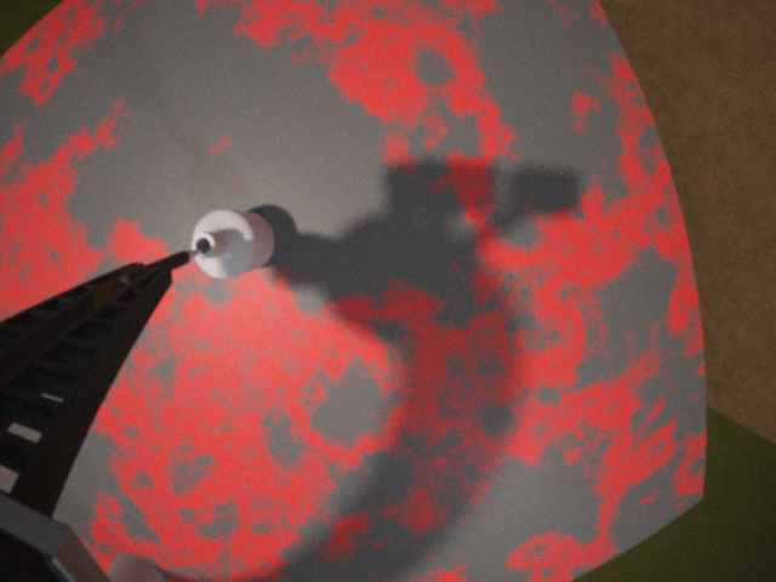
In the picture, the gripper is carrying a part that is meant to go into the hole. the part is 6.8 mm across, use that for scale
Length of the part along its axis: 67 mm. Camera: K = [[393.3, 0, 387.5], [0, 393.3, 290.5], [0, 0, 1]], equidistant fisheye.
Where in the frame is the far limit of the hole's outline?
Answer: (195, 246)
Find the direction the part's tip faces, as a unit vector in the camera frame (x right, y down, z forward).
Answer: [0.01, -0.27, 0.96]
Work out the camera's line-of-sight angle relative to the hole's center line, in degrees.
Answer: 24
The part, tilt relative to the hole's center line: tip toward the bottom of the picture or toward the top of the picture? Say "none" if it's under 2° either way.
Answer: Up
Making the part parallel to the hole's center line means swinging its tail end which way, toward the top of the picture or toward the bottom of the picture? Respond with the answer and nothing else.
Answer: Up
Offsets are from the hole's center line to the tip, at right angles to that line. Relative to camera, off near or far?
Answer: Far
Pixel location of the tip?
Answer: (200, 250)
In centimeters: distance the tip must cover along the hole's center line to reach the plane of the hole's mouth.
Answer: 0.02 cm
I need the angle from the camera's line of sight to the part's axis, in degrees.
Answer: 29
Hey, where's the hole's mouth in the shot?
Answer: (202, 245)
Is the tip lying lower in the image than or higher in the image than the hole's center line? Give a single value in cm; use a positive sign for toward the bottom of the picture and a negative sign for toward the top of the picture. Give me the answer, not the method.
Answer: +0.25
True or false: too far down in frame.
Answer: True
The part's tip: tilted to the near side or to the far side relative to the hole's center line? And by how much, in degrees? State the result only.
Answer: 4° to the near side
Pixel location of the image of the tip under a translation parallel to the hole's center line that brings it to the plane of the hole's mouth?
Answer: (200, 250)
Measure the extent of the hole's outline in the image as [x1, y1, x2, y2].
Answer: [195, 237, 210, 253]
